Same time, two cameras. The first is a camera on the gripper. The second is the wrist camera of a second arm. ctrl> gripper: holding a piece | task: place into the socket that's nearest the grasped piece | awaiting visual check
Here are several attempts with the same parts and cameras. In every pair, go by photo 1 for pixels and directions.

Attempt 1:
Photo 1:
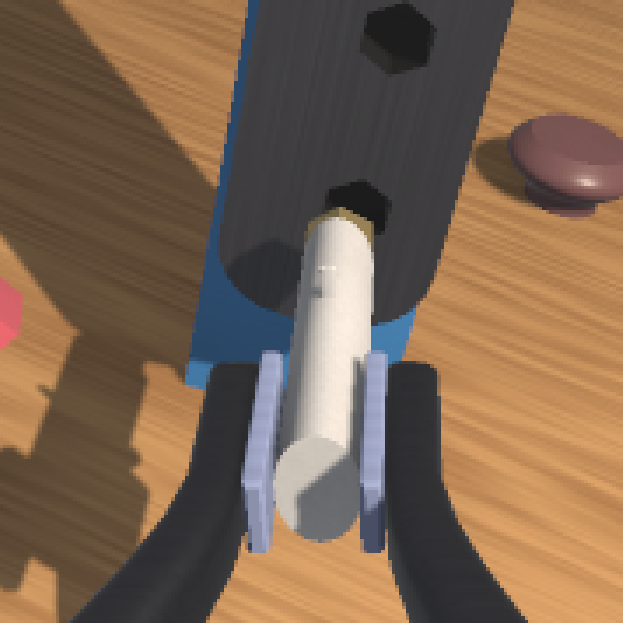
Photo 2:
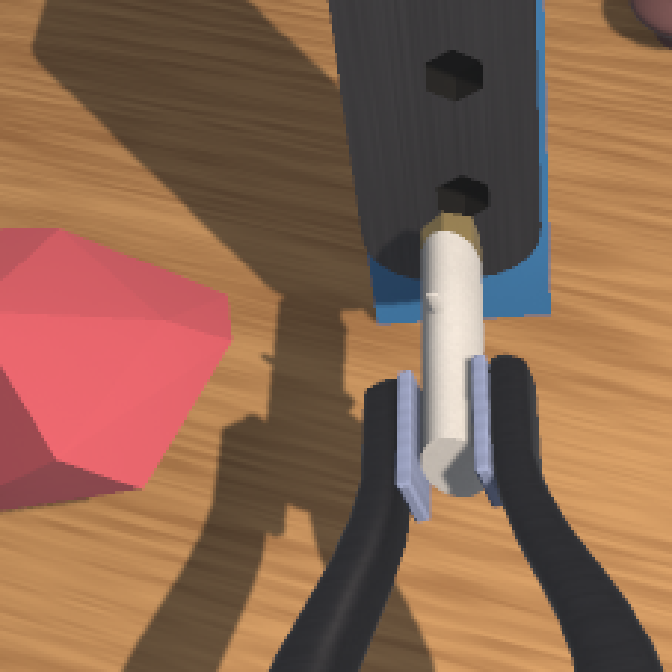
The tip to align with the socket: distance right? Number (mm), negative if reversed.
1.9
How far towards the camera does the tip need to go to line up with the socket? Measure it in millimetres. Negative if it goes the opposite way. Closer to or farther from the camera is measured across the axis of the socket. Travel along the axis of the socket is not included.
-1.9
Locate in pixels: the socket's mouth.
[356, 211]
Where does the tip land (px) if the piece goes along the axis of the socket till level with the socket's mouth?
[344, 198]

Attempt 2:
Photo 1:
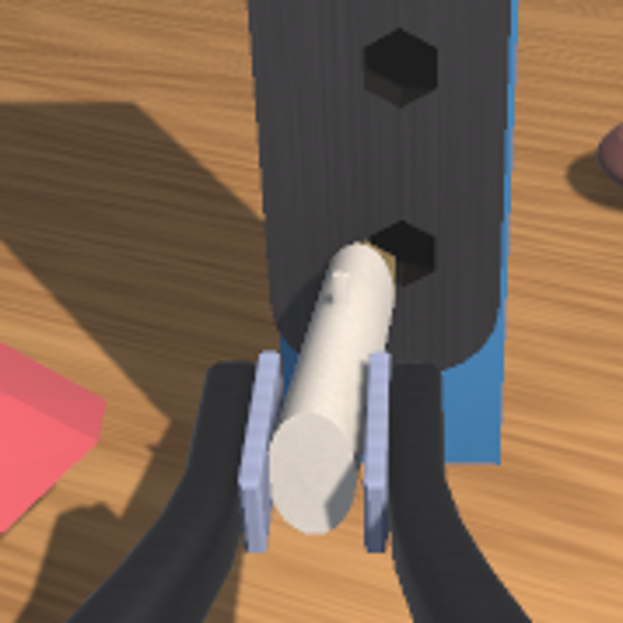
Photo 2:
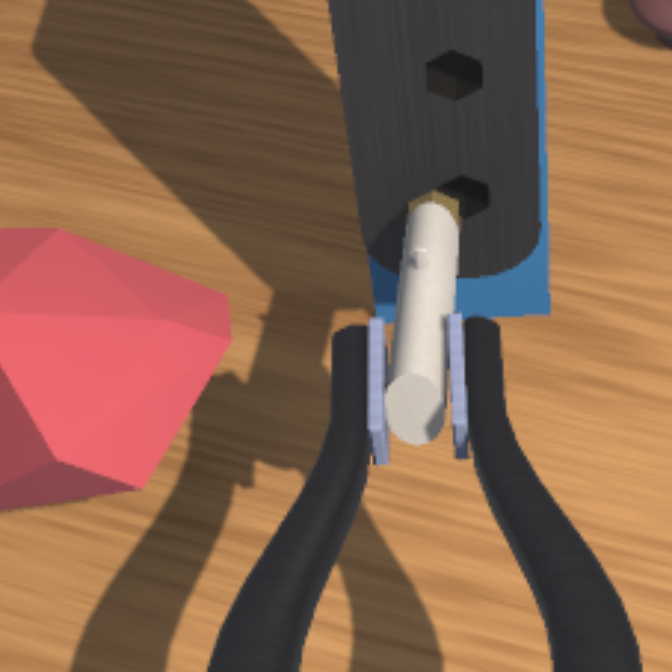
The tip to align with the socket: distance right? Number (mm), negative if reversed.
4.9
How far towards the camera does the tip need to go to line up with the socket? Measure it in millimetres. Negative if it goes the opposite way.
2.9
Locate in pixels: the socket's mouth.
[402, 254]
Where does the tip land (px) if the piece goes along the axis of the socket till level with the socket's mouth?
[365, 269]
